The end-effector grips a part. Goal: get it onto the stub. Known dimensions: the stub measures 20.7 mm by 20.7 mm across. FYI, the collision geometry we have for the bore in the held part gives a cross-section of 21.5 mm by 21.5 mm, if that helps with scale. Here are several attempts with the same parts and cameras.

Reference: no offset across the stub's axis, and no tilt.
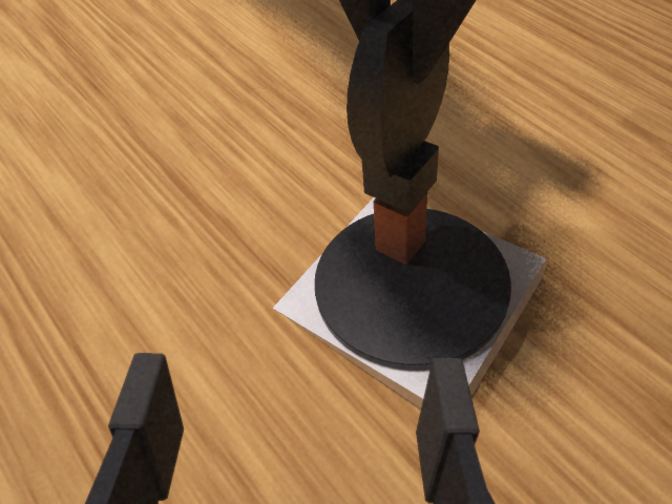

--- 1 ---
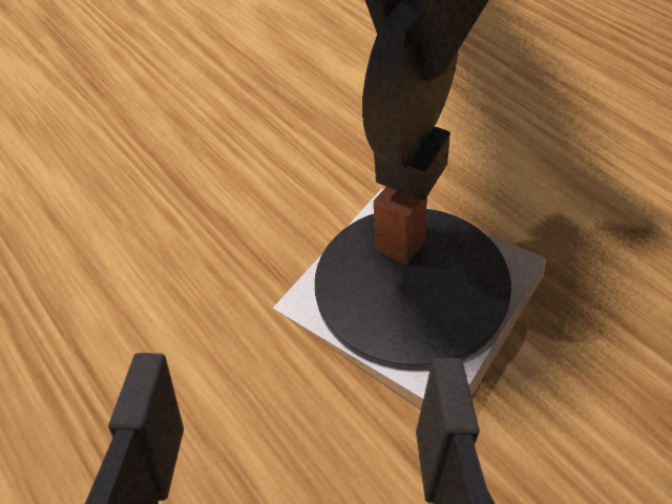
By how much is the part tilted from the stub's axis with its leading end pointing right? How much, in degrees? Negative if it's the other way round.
1
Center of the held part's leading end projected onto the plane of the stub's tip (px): (411, 190)

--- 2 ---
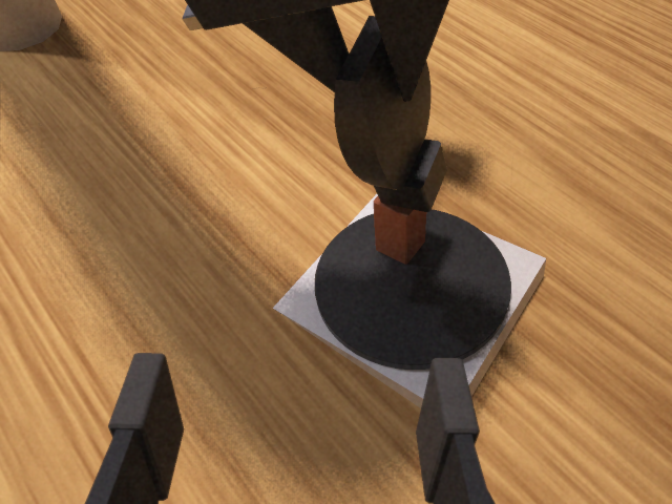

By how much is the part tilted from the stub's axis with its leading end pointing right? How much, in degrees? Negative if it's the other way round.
12
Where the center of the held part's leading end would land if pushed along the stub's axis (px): (413, 192)

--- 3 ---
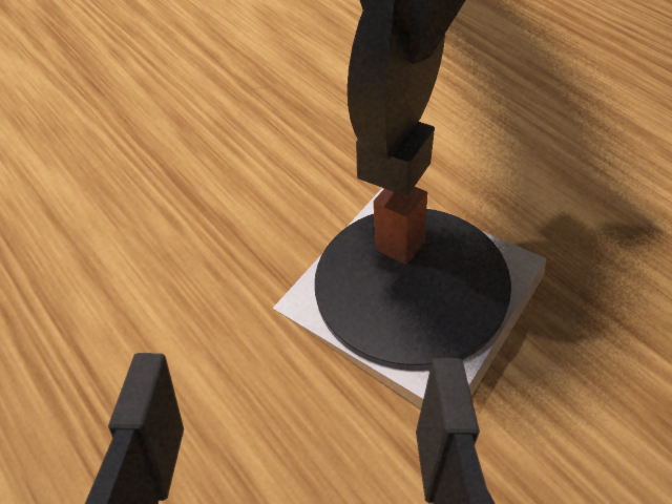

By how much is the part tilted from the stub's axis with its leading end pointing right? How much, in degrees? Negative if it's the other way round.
-2
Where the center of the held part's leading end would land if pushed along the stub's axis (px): (394, 199)

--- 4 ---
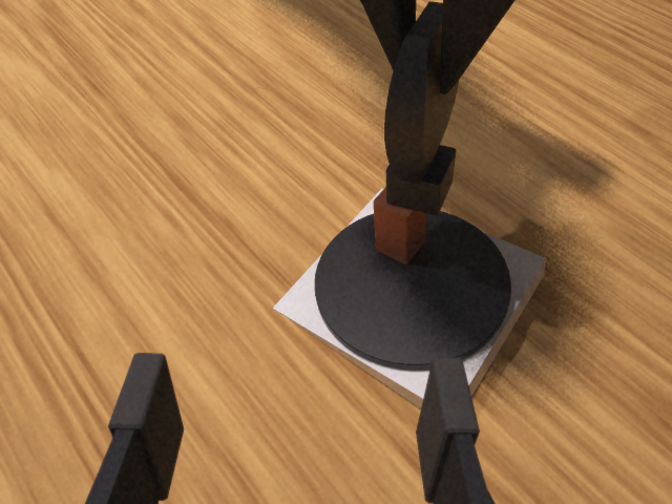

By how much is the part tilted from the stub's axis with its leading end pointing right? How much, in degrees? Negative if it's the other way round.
-1
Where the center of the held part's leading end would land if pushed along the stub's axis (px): (419, 191)

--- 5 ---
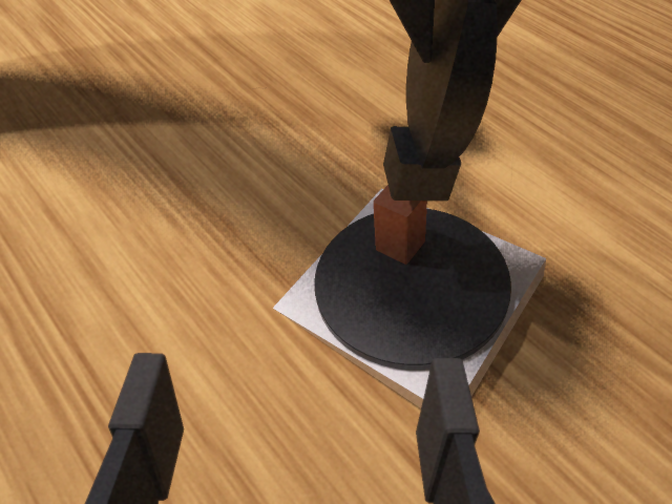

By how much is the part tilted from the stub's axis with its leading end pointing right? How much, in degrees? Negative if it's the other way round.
-11
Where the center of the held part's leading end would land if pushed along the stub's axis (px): (414, 209)

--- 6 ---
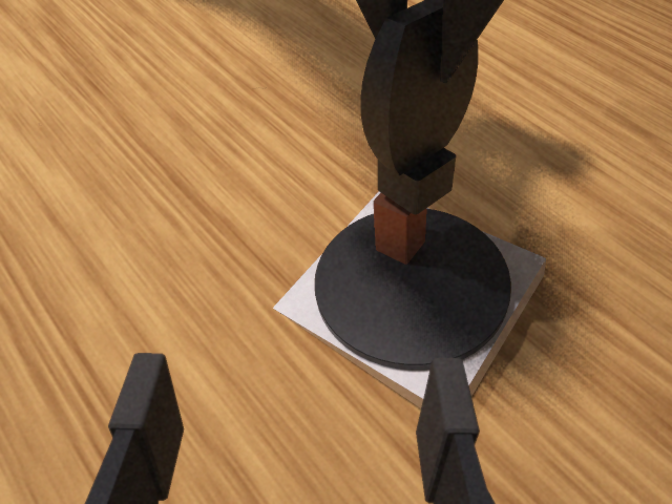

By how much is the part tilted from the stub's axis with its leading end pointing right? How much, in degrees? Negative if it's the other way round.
-2
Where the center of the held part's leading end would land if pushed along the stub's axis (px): (414, 197)
